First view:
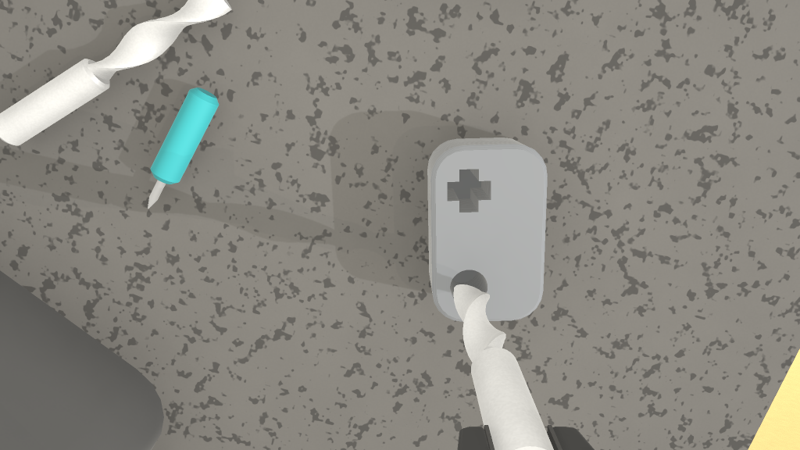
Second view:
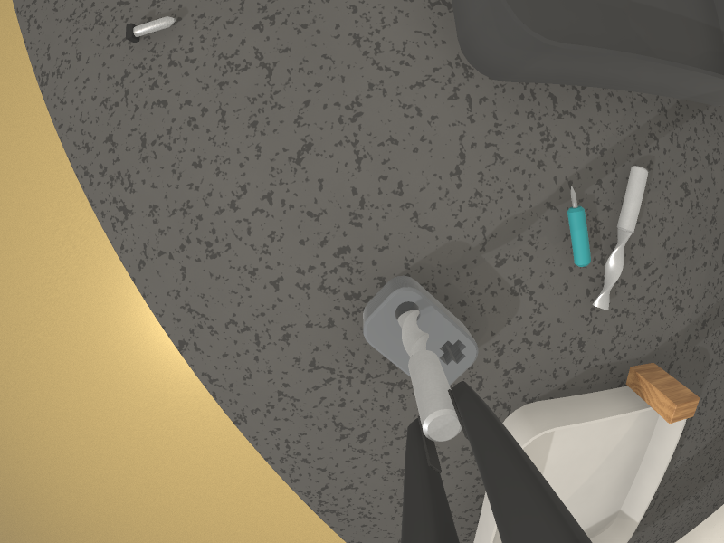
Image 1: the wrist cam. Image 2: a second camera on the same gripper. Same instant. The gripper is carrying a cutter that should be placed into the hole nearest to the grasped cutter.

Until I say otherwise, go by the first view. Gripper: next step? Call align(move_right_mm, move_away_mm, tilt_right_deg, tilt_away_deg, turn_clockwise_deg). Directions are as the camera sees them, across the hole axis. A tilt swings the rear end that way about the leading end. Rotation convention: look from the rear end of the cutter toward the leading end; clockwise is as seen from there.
align(0.2, -0.3, 0, 0, 0)
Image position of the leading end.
(470, 293)
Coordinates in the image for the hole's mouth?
(468, 287)
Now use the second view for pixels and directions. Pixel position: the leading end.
(408, 316)
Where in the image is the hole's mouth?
(407, 313)
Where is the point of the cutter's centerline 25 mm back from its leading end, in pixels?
(414, 334)
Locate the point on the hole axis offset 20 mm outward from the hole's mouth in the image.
(412, 327)
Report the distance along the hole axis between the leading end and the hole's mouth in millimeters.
5.1 mm
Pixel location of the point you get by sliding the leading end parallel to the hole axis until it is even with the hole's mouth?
(407, 313)
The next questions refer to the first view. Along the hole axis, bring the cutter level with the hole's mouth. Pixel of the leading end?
(468, 288)
